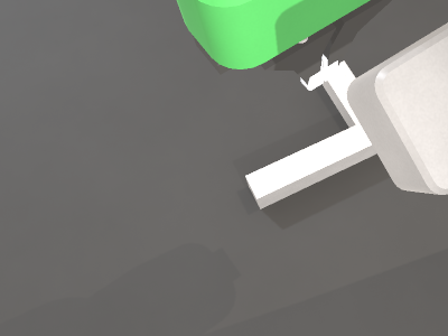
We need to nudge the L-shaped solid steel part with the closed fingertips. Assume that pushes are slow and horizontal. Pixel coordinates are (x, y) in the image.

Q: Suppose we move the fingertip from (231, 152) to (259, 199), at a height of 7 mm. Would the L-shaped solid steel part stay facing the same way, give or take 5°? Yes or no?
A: No
